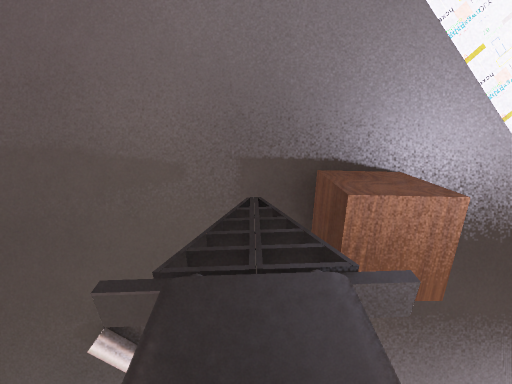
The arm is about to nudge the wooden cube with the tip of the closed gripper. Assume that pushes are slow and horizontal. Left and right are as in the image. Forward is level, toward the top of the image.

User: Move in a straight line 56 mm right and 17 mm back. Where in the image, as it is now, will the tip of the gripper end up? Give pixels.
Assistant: (354, 233)

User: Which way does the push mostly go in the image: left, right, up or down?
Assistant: right

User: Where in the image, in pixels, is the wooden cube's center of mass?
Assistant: (372, 227)

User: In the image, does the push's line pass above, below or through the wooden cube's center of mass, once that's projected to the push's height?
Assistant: Through it

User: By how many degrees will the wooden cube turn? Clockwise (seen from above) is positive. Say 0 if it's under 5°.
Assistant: 0

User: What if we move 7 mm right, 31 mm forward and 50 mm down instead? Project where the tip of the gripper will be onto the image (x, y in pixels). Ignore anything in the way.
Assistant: (262, 138)

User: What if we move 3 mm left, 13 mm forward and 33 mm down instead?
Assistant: (248, 168)

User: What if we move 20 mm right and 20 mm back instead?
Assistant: (290, 237)

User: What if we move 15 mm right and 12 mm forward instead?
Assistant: (281, 183)
